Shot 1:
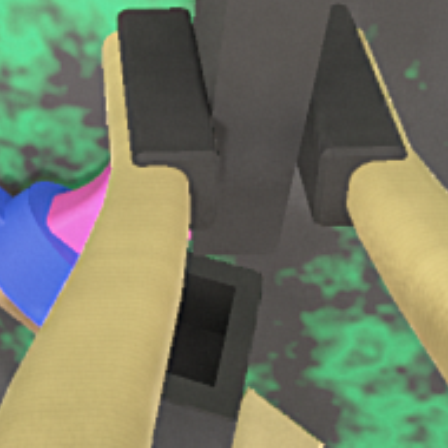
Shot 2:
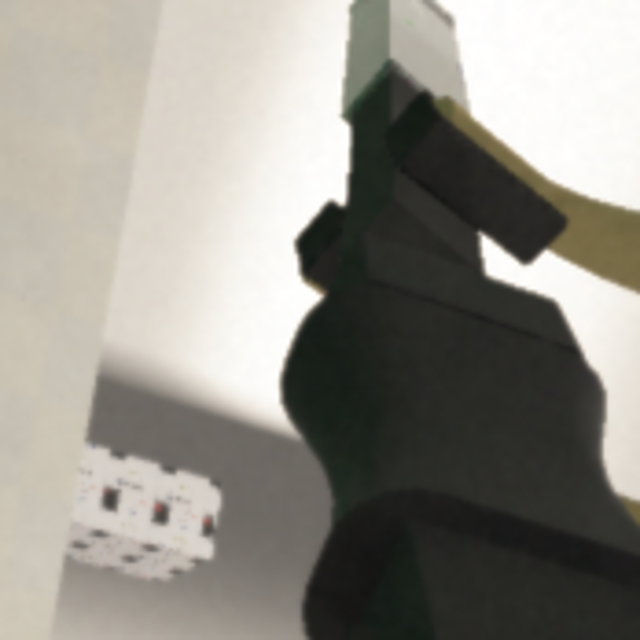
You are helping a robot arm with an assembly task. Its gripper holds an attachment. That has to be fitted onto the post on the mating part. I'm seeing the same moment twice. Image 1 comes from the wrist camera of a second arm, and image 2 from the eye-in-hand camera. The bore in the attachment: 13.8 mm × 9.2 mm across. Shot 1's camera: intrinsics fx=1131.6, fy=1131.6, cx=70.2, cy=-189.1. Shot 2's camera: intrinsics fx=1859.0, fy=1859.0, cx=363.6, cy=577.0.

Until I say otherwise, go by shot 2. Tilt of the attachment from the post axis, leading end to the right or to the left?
Left
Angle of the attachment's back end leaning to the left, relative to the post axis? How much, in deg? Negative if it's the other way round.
-5
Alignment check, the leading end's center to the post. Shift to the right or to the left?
Left
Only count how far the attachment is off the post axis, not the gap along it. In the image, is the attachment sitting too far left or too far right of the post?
Right
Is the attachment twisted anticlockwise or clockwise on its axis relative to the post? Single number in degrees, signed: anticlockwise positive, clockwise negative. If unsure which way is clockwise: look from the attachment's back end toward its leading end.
19
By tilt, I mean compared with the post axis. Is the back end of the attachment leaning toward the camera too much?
No
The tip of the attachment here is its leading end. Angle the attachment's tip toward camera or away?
away
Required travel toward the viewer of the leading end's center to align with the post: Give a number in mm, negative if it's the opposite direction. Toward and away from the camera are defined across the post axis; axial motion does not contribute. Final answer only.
-1.8
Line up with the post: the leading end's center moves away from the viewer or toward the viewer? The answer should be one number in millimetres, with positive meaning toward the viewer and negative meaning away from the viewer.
-1.8
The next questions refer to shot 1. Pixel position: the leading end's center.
[189, 324]
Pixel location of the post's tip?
[226, 197]
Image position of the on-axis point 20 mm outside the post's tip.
[211, 292]
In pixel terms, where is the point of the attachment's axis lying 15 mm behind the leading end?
[179, 390]
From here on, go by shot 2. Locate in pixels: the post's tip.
[414, 267]
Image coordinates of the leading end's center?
[427, 342]
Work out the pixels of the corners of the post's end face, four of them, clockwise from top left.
[393, 197], [487, 277], [434, 335], [340, 258]
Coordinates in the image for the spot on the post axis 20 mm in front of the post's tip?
[417, 330]
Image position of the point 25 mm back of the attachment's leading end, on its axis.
[462, 458]
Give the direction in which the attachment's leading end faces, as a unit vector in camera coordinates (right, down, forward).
[-0.08, -0.48, 0.87]
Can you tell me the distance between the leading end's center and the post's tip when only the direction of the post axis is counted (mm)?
28.8
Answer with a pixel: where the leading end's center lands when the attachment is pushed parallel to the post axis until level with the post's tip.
[422, 250]
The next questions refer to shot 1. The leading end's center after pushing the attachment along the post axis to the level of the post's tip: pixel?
[207, 193]
